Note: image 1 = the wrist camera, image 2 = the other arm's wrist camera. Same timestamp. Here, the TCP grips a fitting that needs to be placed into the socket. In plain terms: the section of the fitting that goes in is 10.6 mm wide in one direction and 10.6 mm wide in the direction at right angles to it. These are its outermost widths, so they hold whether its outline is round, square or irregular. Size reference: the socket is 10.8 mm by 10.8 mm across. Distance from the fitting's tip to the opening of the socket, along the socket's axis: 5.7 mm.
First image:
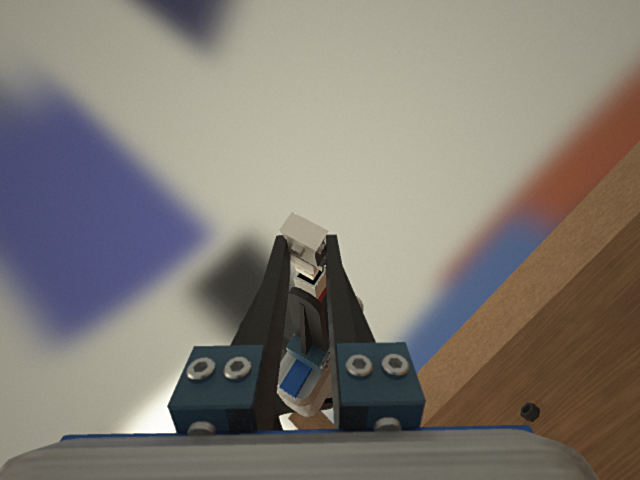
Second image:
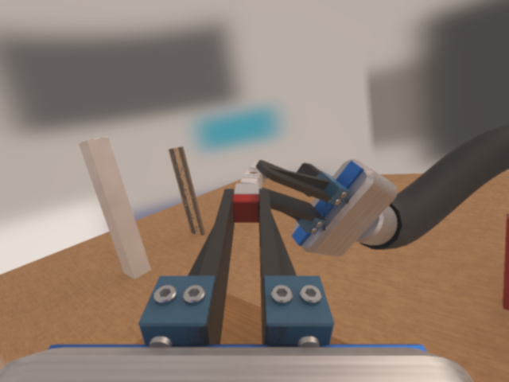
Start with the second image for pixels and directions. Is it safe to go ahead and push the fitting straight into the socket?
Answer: No. Swing the fitting's rear end 10.5 deg to the left and 7.4 deg nearer to the camera, pivoting on its tip. Then push it straight in.
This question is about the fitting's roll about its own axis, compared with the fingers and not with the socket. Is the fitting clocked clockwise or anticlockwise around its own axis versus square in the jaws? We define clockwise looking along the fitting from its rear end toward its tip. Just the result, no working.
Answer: clockwise
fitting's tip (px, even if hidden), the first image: [309, 267]
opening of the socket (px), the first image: [310, 273]
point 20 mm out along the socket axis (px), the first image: [307, 253]
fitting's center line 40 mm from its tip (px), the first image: [305, 238]
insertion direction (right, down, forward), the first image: [0.06, 0.59, 0.81]
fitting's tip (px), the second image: [247, 189]
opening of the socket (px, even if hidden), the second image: [247, 193]
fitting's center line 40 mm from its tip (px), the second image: [258, 174]
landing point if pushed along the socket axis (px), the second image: [247, 193]
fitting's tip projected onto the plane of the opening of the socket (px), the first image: [310, 273]
